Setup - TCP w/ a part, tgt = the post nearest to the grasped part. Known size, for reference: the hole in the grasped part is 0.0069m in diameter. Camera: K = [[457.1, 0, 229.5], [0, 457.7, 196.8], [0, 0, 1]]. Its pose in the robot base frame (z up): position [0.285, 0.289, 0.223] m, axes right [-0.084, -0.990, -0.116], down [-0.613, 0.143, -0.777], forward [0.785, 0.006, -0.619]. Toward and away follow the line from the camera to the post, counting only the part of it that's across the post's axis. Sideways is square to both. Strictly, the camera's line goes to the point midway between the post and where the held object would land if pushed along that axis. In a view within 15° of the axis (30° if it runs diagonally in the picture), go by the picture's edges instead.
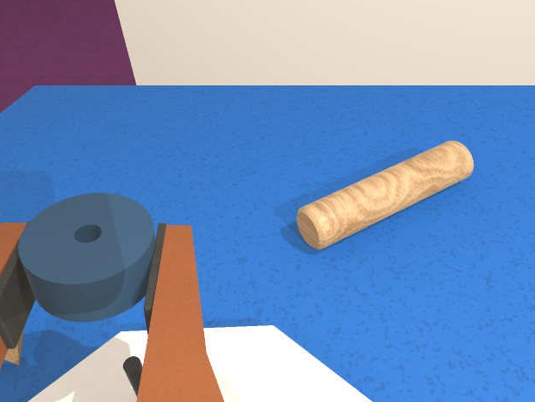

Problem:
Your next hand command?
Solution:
Swing the part's top 7° to the left and 4° further from the camera, pivoting on its bottom. Move the part 2 mm to the left. Then slide it straight on.
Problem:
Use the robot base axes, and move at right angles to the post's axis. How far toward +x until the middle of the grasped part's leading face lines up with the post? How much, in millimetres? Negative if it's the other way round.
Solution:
-1
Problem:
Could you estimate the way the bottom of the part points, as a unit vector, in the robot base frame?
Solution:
[0.02, 0.14, -0.99]
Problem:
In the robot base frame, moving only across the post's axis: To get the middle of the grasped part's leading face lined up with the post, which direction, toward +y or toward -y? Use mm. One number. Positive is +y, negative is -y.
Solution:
1
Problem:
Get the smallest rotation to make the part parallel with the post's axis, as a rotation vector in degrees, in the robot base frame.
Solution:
[-8, 1, 0]
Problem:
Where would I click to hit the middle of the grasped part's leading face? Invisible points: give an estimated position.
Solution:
[97, 271]
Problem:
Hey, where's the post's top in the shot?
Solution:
[131, 364]
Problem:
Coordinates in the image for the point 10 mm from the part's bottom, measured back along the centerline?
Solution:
[91, 246]
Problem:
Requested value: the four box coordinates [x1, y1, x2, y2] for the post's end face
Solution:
[122, 356, 140, 372]
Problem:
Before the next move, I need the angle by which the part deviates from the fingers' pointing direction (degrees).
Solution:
90°
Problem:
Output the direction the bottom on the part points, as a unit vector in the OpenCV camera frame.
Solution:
[-0.02, 0.78, 0.63]
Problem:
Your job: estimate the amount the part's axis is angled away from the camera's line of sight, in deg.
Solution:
44°
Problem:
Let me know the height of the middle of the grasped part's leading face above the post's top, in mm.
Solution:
44 mm
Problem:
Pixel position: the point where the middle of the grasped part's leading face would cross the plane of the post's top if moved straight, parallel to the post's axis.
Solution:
[135, 360]
